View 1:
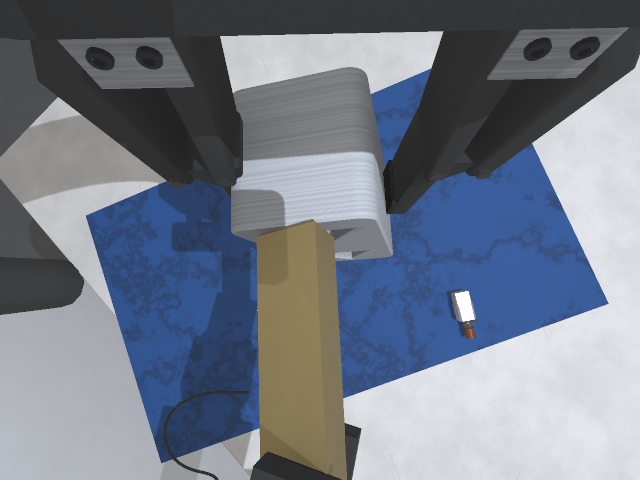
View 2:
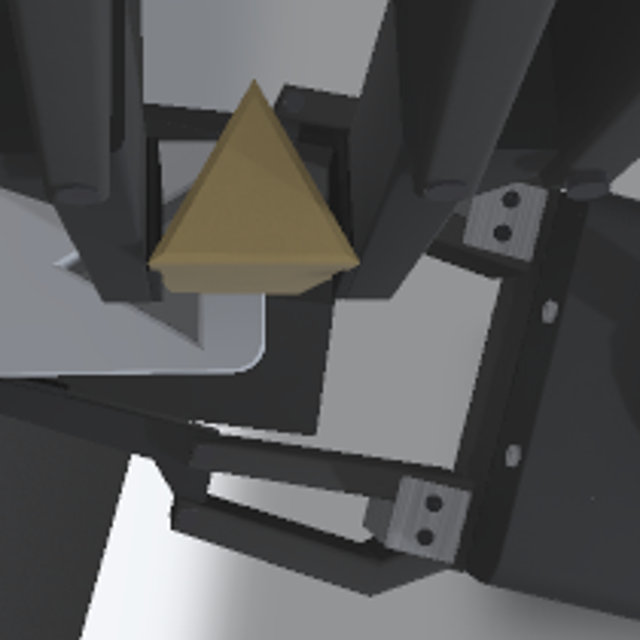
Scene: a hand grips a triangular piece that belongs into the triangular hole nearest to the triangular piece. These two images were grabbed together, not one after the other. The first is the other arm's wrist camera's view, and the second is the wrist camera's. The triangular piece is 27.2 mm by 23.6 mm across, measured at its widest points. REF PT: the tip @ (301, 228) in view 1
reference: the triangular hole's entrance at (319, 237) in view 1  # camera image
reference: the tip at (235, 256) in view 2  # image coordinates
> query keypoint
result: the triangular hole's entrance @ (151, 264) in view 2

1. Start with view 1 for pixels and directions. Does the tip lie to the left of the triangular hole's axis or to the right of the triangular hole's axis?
Left
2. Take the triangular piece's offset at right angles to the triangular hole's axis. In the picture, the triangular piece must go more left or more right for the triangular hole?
More right
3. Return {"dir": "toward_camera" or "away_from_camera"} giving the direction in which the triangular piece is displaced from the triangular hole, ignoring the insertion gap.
{"dir": "toward_camera"}
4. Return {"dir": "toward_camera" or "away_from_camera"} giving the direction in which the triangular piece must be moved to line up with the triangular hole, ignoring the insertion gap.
{"dir": "away_from_camera"}
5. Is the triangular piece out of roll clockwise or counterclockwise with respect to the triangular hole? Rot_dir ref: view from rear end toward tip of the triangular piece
Counterclockwise
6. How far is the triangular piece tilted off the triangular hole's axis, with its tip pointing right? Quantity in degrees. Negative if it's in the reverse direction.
0.0
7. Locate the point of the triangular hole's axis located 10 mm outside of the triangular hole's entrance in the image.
(321, 264)
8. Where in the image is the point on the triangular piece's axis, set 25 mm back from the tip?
(304, 307)
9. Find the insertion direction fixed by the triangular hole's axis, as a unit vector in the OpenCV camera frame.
[-0.05, -0.98, 0.18]
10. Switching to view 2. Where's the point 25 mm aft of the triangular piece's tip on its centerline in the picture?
(239, 246)
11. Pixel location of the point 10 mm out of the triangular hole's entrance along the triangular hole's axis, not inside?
(149, 260)
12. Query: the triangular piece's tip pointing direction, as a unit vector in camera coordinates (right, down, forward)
[-0.03, -0.03, 1.00]
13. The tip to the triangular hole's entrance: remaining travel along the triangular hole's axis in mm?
0.2 mm
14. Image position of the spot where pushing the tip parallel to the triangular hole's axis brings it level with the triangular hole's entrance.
(235, 256)
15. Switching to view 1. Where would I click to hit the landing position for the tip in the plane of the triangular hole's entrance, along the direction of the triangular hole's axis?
(301, 228)
